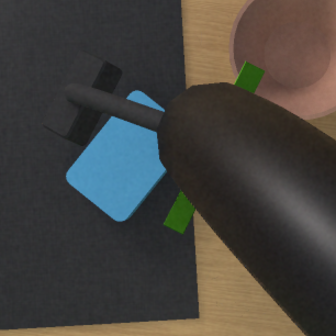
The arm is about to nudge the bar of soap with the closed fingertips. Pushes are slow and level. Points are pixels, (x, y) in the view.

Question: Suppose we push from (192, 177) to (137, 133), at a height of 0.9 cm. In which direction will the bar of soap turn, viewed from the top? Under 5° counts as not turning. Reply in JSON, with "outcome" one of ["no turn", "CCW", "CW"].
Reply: {"outcome": "CCW"}
